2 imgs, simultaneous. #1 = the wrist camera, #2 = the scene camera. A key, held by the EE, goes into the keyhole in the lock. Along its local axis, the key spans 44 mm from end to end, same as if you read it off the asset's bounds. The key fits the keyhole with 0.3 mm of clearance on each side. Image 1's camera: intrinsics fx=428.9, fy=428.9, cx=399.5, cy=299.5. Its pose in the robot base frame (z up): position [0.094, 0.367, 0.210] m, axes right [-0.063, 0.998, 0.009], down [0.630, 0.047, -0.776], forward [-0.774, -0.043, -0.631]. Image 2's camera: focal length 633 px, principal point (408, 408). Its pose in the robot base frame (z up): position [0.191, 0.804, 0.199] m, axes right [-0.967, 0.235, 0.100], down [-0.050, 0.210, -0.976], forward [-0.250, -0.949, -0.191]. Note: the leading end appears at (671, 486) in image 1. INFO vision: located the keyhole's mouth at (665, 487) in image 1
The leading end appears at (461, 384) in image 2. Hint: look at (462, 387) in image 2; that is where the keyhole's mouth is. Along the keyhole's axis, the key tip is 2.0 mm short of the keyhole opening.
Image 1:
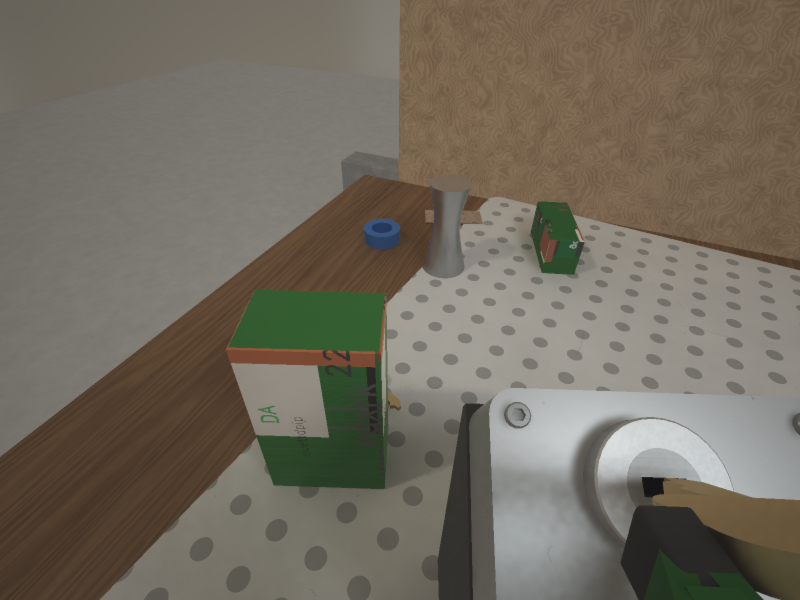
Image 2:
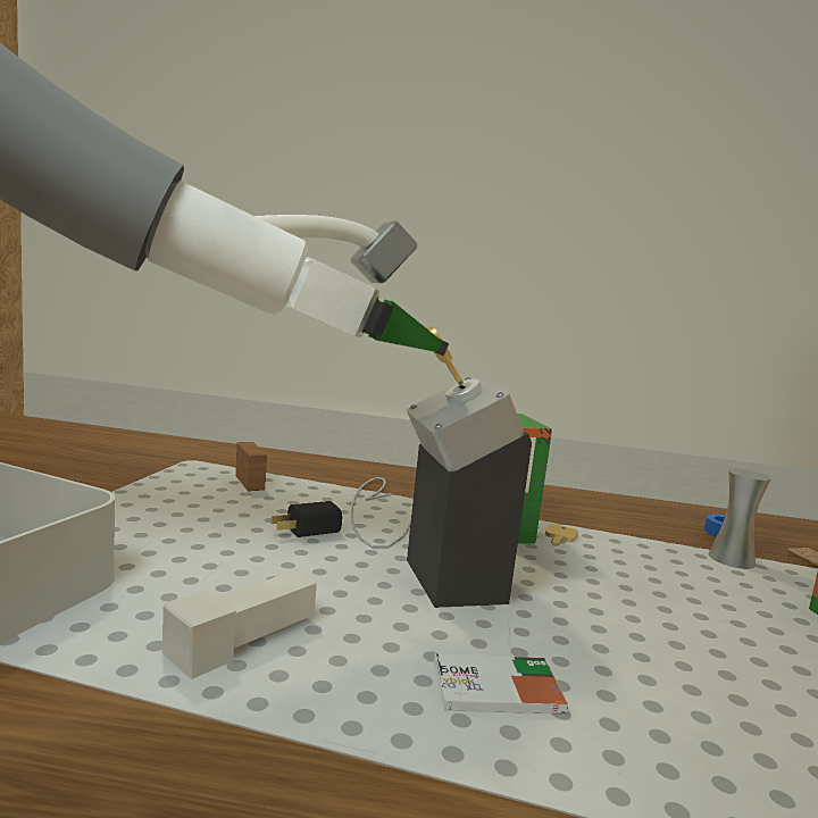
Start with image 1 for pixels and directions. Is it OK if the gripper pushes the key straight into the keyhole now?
No. Swing the key's rear end 8° up in the image and 6° farther from the camera, pivoting on its leading end. Then guide it straight in.
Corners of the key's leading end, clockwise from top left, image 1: (663, 477), (677, 478), (679, 495), (665, 494)
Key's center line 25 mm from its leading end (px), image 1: (777, 526)
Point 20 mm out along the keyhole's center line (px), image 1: (750, 494)
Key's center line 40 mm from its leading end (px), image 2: (429, 333)
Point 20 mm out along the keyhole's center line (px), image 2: (451, 360)
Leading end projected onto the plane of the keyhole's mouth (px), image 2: (462, 387)
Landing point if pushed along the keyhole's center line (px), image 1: (664, 486)
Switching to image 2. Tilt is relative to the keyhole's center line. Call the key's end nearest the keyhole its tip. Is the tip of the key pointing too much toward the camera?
Yes
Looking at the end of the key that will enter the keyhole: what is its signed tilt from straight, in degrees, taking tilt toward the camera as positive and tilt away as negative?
4°
